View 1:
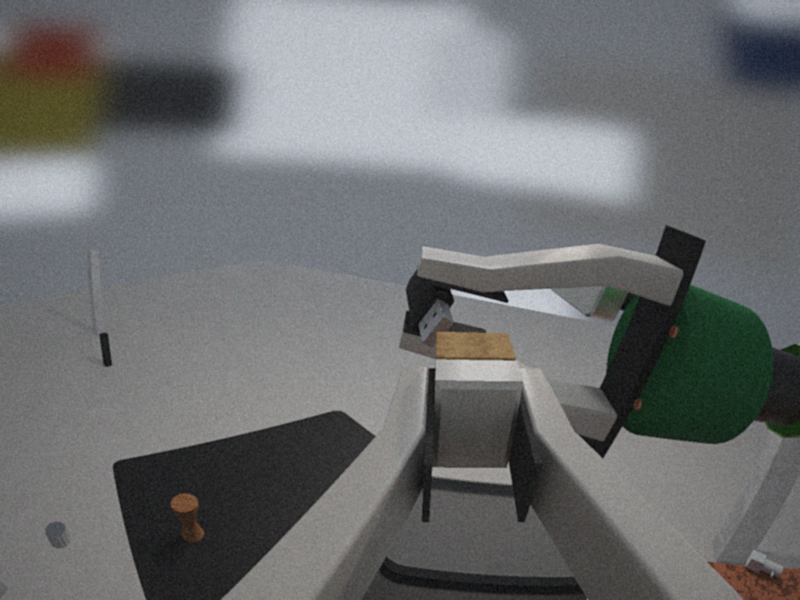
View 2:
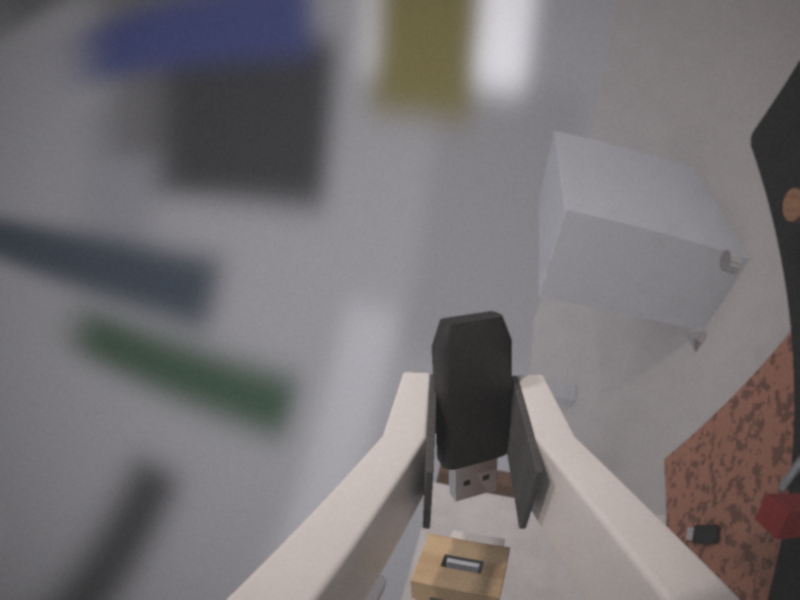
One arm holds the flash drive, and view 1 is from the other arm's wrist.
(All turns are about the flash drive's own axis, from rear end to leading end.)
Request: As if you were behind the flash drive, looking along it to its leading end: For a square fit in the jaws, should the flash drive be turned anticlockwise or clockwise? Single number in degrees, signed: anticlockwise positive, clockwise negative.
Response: -20
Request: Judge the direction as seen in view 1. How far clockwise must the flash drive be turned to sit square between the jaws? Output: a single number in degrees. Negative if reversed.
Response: -20
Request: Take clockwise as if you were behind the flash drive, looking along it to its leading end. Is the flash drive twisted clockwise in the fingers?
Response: no
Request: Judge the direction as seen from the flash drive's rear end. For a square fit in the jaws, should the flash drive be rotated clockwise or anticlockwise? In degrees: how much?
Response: 20° clockwise
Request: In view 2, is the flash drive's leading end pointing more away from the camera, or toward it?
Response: away
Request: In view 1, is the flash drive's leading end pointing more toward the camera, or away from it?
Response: toward
